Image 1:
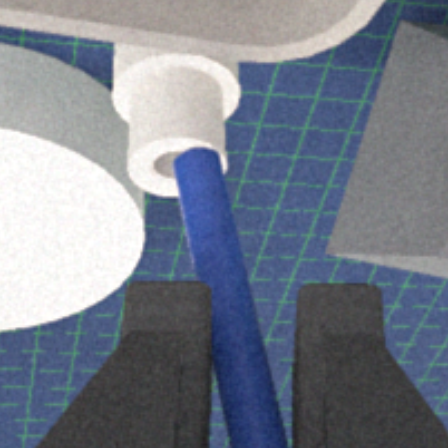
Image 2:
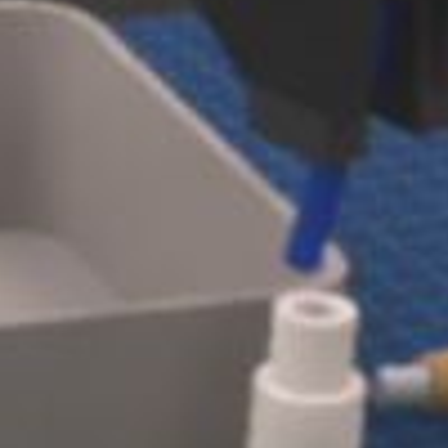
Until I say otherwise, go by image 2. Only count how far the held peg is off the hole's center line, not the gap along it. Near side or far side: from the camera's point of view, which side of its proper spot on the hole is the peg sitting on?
Far side
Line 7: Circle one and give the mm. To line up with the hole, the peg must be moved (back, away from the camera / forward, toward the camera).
Forward, toward the camera, 6.2 mm
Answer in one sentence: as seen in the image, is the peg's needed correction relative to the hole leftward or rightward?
Its needed correction is rightward.
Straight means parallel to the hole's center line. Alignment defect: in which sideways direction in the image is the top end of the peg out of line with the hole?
Right
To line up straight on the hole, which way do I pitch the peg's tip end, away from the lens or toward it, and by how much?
Away from the lens, 2°
